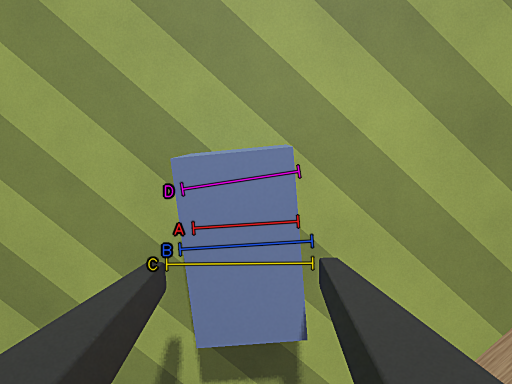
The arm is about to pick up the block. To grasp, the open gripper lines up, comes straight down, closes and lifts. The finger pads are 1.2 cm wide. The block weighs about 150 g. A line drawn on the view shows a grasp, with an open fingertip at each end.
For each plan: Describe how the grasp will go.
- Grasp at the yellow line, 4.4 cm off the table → The fingers miss it, and close on air.
